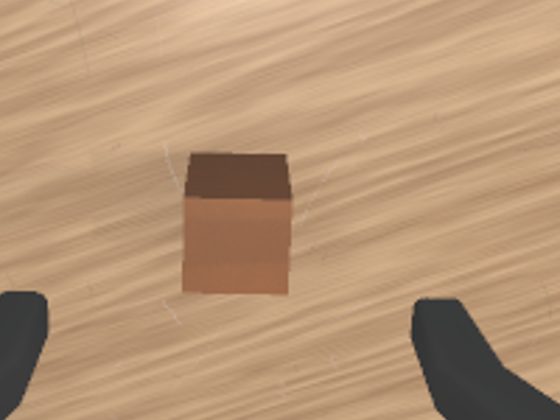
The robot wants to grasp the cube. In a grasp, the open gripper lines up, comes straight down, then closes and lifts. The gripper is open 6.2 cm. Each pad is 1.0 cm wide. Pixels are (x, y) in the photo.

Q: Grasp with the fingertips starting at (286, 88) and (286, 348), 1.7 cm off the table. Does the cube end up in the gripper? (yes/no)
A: yes
